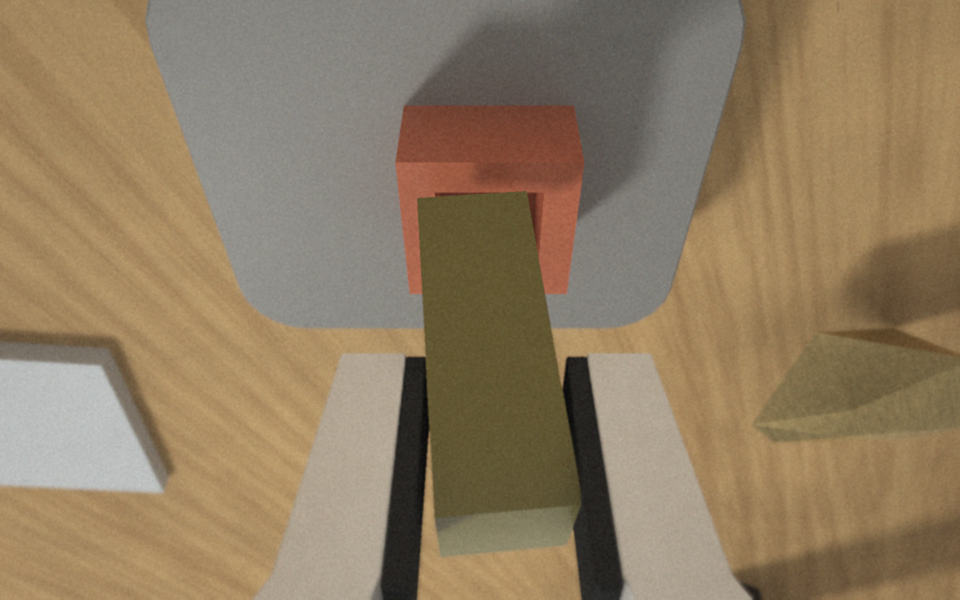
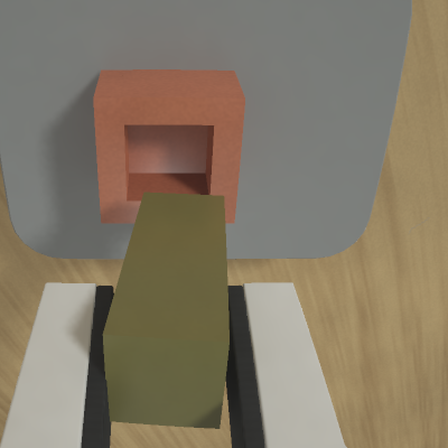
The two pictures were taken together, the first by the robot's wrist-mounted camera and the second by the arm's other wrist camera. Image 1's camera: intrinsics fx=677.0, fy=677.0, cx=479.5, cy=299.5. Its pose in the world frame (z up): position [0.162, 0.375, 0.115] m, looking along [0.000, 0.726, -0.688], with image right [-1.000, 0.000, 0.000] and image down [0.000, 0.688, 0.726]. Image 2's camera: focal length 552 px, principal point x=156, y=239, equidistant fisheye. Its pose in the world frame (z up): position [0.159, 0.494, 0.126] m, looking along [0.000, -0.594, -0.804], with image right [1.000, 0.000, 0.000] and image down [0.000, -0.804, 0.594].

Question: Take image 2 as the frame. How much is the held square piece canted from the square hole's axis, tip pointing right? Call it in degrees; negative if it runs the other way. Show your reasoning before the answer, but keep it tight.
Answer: Tip at x=182, y=229
30 mm back along its center line: x=171, y=329
If it were straight, that would be at x=190, y=354
The difference has a component of 17.9 px left
At about 7.27 px/mm, that's 17.9 / 7.27 = 2.5 mm
Its tail end leans asin(2.5 / 30) = 5° that way, so its tip points right
Answer: 5

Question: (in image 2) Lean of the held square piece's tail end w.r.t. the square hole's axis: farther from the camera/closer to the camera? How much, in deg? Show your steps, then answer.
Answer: Tip at x=182, y=229
30 mm back along its center line: x=171, y=329
If it were straight, that would be at x=190, y=354
The difference has a component of 23.1 px closer to the camera
At about 4.92 px/mm, that's 23.1 / 4.92 = 4.7 mm
Its tail end leans asin(4.7 / 30) = 9° that way, so its tip points farther from the camera
Answer: 9° closer

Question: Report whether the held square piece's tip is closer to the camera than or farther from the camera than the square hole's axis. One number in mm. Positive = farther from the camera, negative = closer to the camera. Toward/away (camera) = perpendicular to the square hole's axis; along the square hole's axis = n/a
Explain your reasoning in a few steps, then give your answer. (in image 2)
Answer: Image 2: tip at x=182, y=229, square hole at x=168, y=164
Image 1: tip at x=472, y=230, square hole at x=488, y=234
Let g be the gap along the axis, d the offset away from image 2's camera, and s the offset to the right in image 2
s ≈ 1.9 mm
In image 2 it looks 12.0 mm out along the axis: 0.48 g + 0.88 d - 0.02 s = 12.0
In image 1 it looks -0.6 mm out along the axis: 0.66 g - 0.75 d + 0.03 s = -0.6
Solving: g = 9.0 mm, d = 8.8 mm
Answer: 8.8

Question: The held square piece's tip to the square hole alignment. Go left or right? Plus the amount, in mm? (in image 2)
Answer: 1.9 mm left

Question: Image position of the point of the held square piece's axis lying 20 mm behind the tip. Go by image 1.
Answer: x=486, y=355

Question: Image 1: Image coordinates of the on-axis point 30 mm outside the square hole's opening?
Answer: x=491, y=391

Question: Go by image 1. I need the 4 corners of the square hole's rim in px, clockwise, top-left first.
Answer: x=434, y=192, x=544, y=192, x=537, y=271, x=439, y=271

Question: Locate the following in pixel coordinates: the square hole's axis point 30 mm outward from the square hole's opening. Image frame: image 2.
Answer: x=172, y=265

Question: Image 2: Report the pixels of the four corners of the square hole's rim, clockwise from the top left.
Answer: x=124, y=125, x=214, y=125, x=209, y=200, x=126, y=200

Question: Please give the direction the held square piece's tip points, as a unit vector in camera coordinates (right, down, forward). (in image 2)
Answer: [0.09, -0.46, 0.88]

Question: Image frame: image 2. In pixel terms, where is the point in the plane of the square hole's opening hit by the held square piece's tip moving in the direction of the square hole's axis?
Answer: x=181, y=202

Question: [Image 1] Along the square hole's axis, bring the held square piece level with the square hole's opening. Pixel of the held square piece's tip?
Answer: x=472, y=190

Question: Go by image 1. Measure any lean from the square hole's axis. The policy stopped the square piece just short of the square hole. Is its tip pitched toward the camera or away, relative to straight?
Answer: Its tip is pitched toward the camera.
